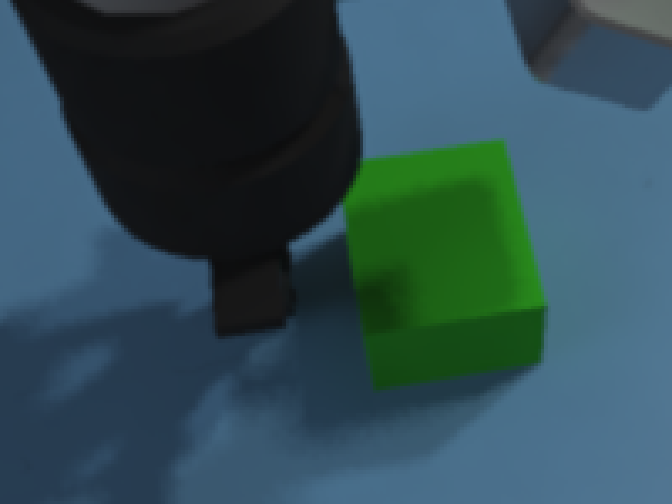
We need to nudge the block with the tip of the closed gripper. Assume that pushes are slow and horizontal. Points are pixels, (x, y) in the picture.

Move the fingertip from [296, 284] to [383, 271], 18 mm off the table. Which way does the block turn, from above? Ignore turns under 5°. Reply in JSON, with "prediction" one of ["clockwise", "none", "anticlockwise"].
{"prediction": "none"}

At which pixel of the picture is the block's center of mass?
[439, 263]

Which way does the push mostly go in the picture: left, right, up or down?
right
